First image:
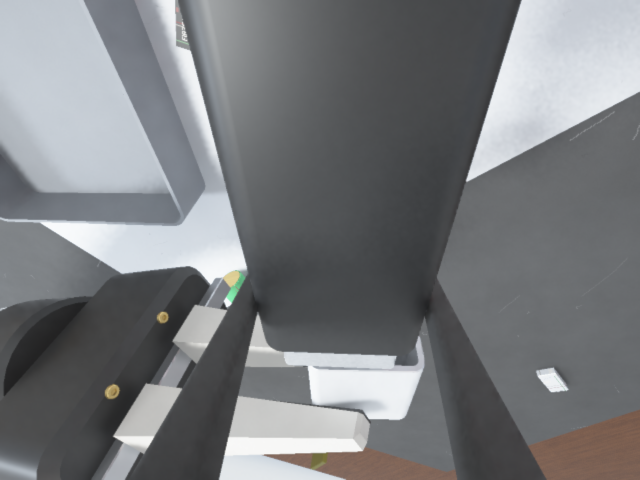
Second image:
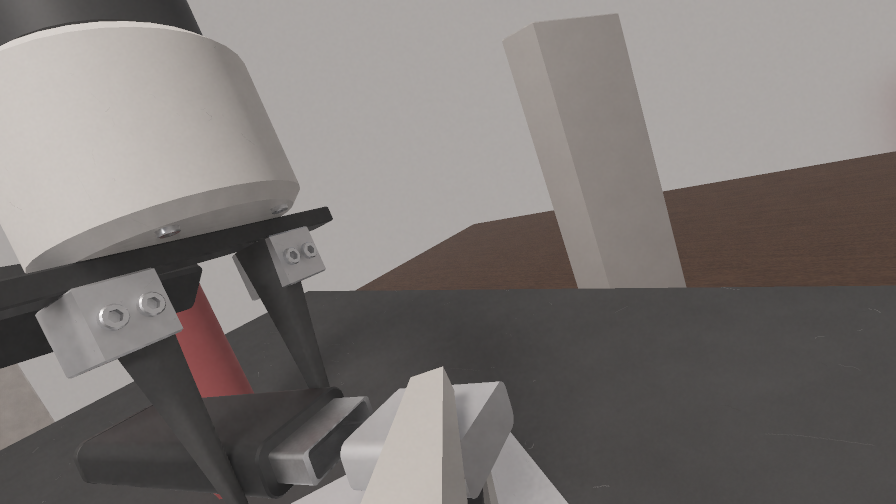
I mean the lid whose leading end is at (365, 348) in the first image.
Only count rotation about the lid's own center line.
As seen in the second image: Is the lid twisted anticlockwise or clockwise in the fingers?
clockwise
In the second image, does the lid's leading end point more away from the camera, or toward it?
away
